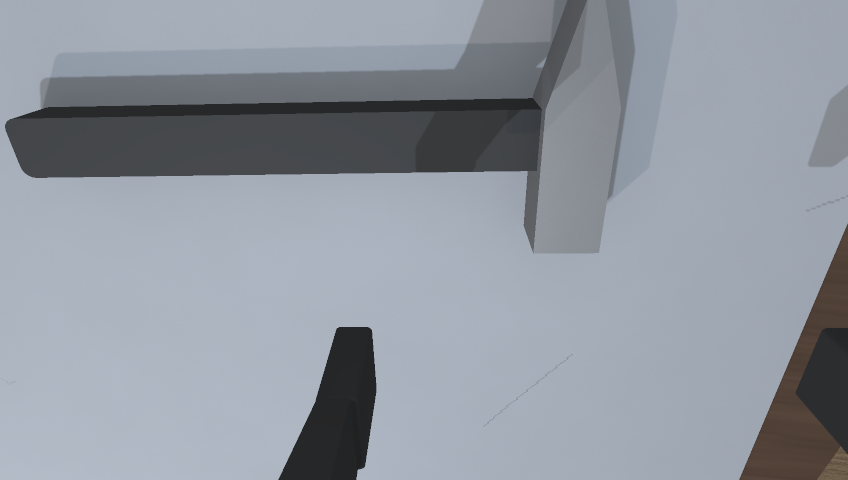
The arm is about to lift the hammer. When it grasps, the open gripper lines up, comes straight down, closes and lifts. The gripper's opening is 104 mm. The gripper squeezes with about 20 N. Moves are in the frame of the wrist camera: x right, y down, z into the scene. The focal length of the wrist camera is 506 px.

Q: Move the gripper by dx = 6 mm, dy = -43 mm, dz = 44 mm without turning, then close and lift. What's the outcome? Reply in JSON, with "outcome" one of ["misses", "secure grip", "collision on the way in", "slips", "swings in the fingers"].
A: {"outcome": "secure grip"}

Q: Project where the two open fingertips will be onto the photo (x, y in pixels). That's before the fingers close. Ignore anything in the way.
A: (404, 200) and (722, 198)

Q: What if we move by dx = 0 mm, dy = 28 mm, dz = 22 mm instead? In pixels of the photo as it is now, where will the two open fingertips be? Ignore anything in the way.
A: (382, 439) and (747, 442)

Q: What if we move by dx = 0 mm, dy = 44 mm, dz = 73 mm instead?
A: (392, 429) and (663, 432)

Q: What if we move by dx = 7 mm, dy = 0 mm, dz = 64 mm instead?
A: (409, 319) and (694, 320)
